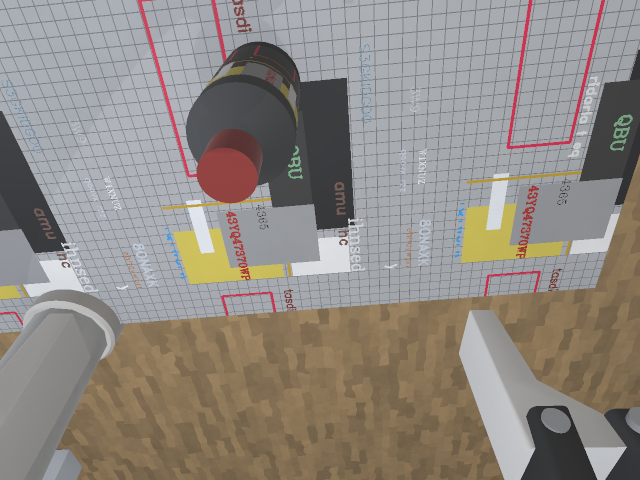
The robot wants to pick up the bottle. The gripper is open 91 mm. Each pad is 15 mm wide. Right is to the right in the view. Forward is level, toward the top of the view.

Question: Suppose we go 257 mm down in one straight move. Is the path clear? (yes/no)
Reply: no
